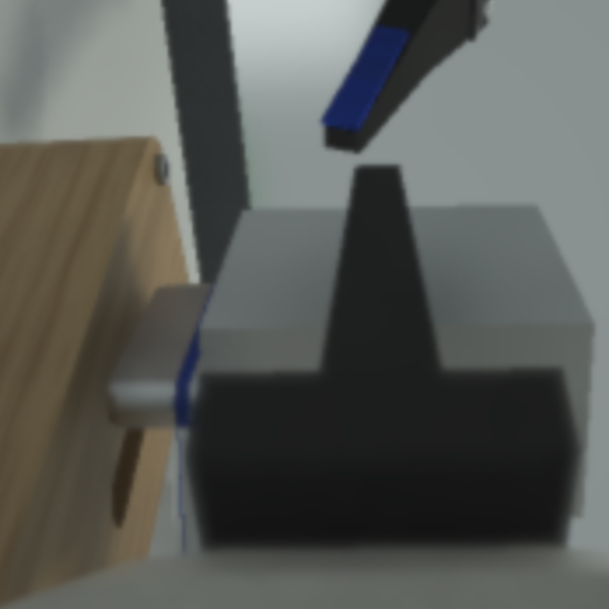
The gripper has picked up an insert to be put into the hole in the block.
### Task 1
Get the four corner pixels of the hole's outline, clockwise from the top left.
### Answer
(155, 313), (163, 351), (120, 538), (108, 499)
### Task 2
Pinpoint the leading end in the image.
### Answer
(137, 350)
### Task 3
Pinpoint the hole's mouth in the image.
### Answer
(139, 417)
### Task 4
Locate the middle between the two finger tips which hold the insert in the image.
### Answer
(379, 304)
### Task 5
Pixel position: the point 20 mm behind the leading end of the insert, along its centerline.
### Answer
(307, 347)
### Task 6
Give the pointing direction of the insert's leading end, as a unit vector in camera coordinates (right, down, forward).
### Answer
[-1.00, 0.02, 0.02]
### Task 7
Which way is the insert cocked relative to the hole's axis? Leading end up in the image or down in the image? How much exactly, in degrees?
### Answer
2° up
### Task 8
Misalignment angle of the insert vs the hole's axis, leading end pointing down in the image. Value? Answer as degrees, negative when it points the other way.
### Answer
-2
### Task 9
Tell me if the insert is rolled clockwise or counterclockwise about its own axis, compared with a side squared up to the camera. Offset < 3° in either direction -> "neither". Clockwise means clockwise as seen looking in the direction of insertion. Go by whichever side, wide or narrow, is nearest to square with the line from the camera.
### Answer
Counterclockwise
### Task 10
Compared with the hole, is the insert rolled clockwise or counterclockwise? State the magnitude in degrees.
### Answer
16° clockwise
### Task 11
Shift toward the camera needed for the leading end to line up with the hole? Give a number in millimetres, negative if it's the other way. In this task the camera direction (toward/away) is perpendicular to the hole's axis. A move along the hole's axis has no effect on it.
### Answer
-7.9
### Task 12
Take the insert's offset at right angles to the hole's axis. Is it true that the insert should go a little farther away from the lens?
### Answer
Yes
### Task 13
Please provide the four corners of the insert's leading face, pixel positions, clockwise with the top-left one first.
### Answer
(159, 282), (162, 320), (111, 433), (105, 387)
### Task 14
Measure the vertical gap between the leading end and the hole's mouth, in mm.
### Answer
2.0
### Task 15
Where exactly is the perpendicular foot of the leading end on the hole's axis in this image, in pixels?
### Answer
(155, 416)
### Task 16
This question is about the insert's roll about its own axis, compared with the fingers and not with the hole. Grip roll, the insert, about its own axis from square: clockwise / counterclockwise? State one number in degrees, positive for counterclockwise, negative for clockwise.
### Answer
-16
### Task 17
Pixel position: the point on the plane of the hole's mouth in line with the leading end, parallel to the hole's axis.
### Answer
(120, 350)
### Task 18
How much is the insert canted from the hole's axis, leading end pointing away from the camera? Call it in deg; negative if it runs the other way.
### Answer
-2
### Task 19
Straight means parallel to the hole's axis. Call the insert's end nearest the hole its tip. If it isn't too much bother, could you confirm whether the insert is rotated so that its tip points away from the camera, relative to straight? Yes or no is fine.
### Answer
No
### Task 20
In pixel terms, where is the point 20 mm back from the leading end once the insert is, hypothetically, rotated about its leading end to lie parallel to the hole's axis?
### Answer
(307, 342)
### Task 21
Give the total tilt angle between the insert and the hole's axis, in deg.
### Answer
2
